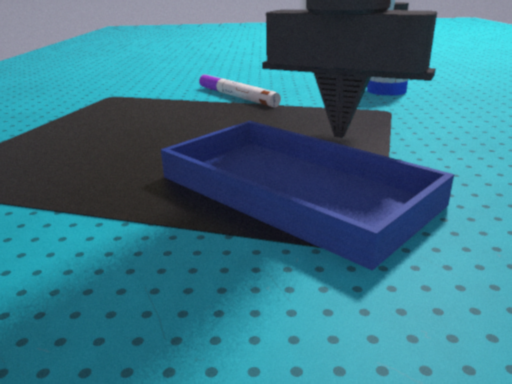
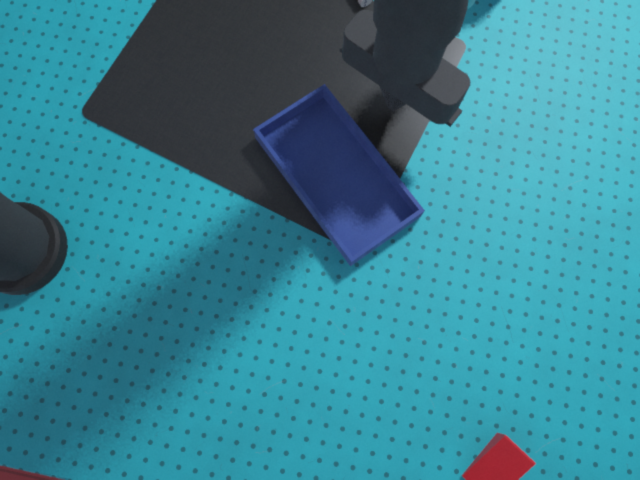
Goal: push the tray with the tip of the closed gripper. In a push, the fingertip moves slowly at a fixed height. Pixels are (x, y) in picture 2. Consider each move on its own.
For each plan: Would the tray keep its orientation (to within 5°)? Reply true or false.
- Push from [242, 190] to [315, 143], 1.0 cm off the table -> false
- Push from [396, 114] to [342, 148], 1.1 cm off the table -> false
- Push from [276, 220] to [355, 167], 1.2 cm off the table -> false
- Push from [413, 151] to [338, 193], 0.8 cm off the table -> false
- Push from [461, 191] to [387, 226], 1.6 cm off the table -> false
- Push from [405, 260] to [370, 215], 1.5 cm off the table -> true
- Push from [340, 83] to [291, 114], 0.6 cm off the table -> false
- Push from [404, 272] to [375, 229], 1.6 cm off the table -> true
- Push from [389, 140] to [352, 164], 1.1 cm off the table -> true
